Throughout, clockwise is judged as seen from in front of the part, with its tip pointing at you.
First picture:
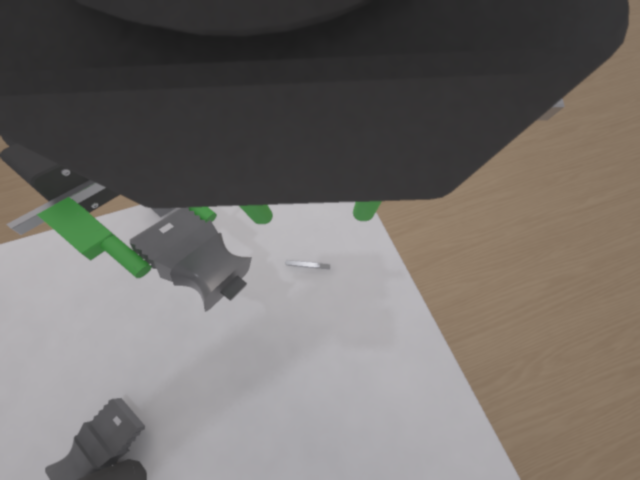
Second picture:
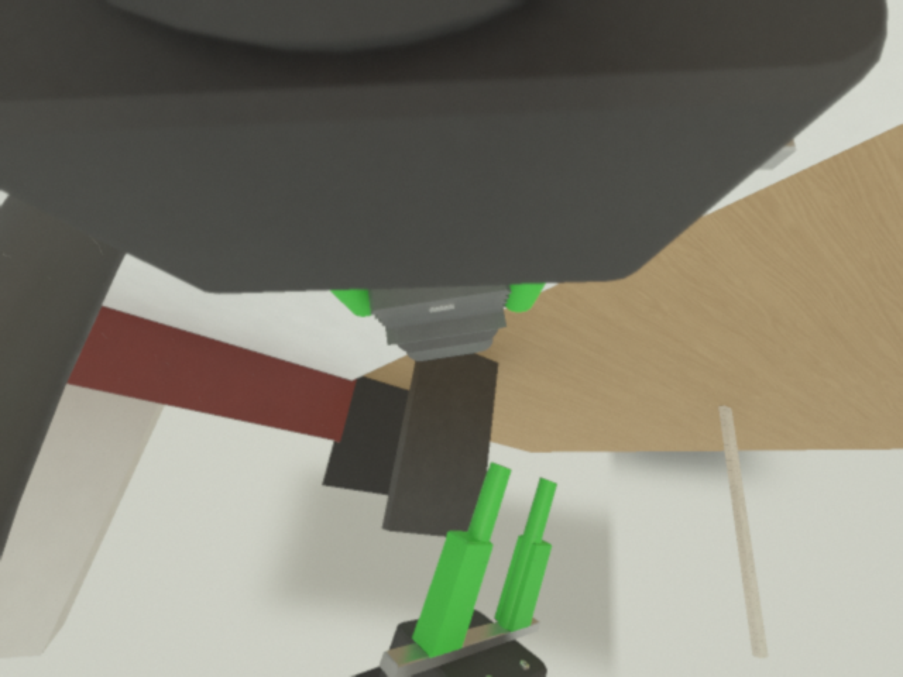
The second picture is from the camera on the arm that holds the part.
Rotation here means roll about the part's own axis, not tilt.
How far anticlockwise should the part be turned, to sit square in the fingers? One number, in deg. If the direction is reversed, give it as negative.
7
